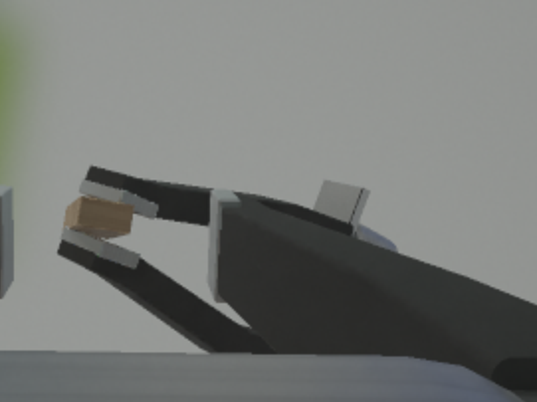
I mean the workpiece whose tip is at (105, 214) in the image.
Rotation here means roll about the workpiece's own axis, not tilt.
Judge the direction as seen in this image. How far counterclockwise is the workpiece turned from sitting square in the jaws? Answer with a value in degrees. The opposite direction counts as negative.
11
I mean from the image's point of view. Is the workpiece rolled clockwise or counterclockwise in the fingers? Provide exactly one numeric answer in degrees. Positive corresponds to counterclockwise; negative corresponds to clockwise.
11
